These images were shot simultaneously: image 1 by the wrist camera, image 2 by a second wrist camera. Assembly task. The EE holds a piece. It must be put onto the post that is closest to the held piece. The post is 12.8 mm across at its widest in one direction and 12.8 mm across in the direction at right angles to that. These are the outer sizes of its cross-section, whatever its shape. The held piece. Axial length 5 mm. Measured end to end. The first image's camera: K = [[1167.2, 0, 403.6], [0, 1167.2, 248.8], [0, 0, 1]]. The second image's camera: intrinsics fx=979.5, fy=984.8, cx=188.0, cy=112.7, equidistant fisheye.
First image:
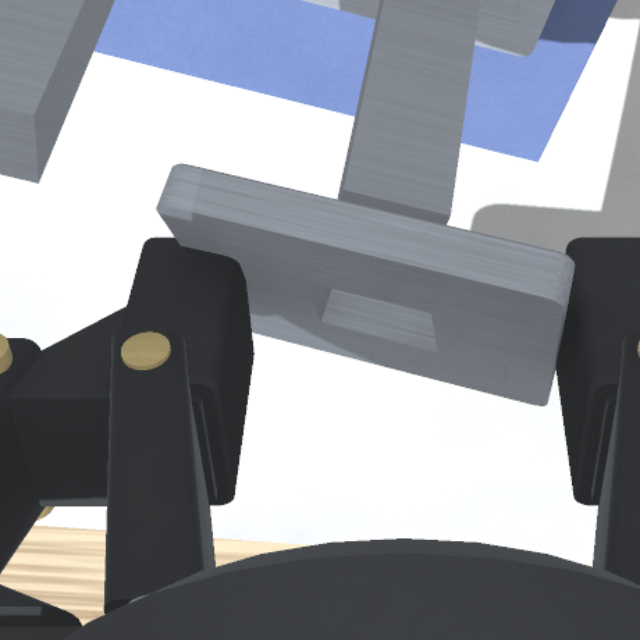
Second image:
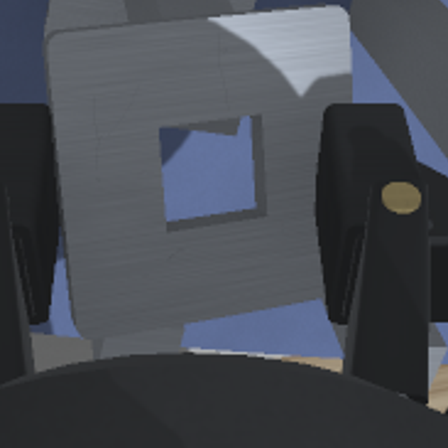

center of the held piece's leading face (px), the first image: (385, 278)
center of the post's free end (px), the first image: (386, 234)
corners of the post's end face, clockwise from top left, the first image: (343, 189), (450, 215), (425, 275), (325, 251)
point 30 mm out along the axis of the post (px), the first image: (346, 458)
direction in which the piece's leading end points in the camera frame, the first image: [0.27, -0.90, 0.33]
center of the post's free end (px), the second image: (203, 90)
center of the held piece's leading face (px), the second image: (204, 165)
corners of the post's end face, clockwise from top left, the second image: (168, 42), (257, 56), (236, 136), (150, 124)
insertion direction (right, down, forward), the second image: [-0.13, -0.44, 0.89]
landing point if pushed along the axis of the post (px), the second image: (193, 129)
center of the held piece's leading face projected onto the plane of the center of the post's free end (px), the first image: (398, 203)
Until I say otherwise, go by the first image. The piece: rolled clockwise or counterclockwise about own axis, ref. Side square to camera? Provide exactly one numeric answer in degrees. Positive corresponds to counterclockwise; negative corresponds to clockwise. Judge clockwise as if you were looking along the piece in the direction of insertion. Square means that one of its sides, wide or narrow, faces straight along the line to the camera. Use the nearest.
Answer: 11
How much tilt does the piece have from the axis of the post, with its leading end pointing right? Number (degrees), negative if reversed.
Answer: 7
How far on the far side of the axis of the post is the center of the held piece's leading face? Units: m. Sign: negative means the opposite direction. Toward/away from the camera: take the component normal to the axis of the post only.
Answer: -0.006
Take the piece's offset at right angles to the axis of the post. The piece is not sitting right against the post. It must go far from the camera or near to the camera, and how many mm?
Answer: Far from the camera, by 6 mm.
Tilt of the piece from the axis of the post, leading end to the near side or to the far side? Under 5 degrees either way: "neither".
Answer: near side
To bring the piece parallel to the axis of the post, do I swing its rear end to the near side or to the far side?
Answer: near side
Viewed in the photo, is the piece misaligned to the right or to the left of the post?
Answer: Right
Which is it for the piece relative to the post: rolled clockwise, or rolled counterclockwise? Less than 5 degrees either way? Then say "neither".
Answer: counterclockwise
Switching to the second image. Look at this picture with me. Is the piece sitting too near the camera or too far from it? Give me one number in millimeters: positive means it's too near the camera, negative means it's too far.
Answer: -5 mm
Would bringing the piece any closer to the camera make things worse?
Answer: No
